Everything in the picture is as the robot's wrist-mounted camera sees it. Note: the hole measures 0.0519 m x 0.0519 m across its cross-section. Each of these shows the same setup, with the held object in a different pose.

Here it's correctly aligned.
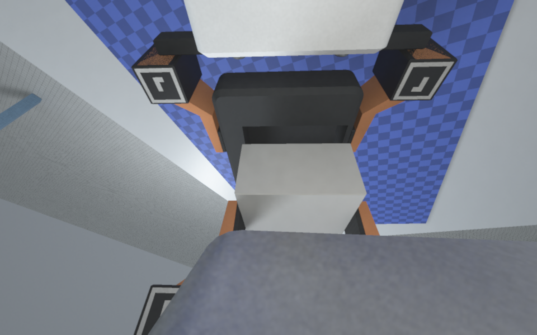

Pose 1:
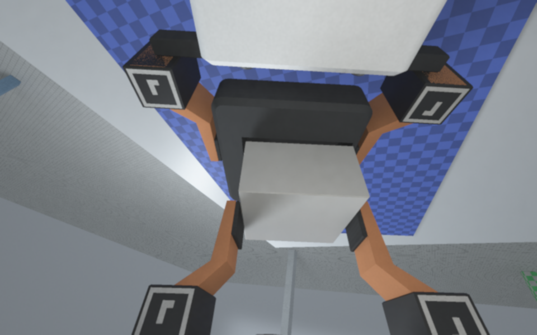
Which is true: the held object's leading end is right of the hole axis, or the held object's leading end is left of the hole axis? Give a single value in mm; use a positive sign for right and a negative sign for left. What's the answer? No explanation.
1.1
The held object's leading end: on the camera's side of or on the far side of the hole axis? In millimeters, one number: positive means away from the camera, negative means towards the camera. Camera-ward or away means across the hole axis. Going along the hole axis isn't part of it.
-0.6
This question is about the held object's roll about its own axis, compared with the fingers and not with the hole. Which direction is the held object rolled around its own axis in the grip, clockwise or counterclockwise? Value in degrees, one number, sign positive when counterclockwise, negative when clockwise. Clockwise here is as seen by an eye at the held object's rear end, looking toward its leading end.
-4
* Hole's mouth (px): [290, 174]

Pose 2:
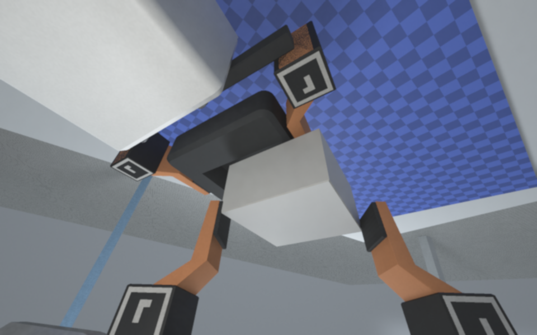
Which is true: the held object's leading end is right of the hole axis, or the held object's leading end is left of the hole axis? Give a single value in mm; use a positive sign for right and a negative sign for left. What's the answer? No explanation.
16.9
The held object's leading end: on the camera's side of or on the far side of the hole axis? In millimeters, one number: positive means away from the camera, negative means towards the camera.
-11.5
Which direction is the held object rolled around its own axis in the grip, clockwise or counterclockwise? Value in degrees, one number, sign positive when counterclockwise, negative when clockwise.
30
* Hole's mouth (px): [263, 184]

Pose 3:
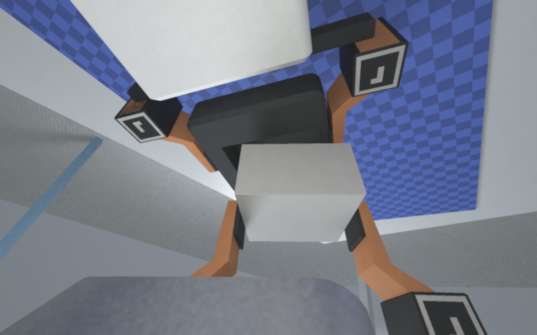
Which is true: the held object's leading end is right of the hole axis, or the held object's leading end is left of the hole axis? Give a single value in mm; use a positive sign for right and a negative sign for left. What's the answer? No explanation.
6.9
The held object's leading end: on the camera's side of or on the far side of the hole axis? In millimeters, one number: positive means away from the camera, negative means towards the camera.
-3.8
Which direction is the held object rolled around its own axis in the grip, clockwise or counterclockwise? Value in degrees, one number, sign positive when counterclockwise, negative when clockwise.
0
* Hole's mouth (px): [280, 169]

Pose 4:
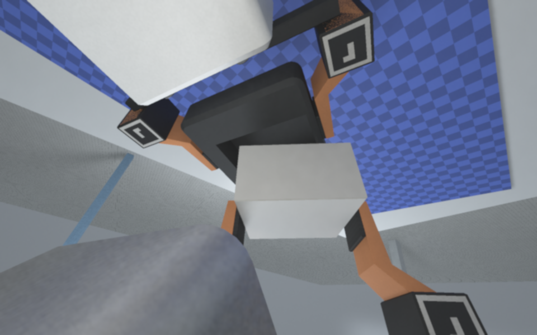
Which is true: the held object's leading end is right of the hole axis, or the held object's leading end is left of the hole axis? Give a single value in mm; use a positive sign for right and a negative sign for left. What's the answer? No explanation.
8.6
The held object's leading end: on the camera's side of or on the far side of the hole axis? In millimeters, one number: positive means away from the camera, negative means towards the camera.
-3.8
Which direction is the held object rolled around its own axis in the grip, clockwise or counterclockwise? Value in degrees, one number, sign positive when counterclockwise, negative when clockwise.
0
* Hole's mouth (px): [276, 161]
